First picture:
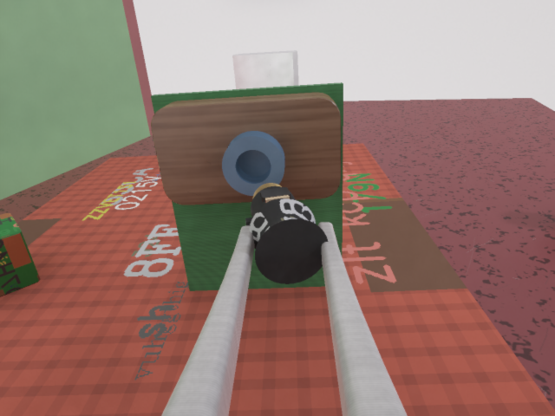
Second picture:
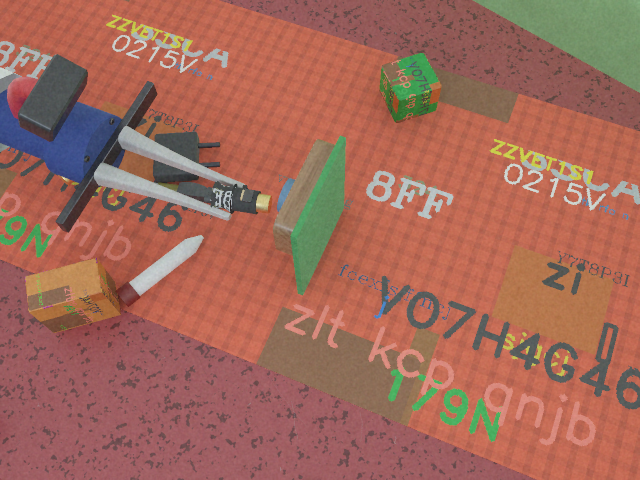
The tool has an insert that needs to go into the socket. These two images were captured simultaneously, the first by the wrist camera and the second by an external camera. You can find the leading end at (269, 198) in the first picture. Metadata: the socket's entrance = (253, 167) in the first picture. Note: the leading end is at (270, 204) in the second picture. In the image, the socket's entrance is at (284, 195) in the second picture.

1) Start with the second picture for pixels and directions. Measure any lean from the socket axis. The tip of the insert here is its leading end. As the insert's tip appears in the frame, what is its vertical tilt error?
Tip tilted up

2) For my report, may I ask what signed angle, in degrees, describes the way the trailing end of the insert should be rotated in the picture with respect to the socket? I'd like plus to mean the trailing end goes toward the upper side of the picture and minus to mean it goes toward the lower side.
+11°

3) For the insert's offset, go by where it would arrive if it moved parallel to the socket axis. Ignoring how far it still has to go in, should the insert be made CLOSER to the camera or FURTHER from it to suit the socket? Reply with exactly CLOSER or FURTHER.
CLOSER

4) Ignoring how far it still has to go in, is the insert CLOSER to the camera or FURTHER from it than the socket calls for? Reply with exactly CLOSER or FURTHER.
FURTHER

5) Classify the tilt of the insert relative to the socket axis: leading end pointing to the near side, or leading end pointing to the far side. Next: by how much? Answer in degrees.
Far side, 4 degrees
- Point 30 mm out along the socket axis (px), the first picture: (244, 197)
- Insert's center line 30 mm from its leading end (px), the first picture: (285, 236)
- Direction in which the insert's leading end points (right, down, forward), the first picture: [-0.18, -0.41, 0.89]
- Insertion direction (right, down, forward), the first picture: [0.03, -0.42, 0.91]
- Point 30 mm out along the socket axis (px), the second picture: (245, 180)
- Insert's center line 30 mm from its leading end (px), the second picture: (228, 197)
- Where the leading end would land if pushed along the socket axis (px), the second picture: (281, 209)
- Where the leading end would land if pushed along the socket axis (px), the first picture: (270, 189)
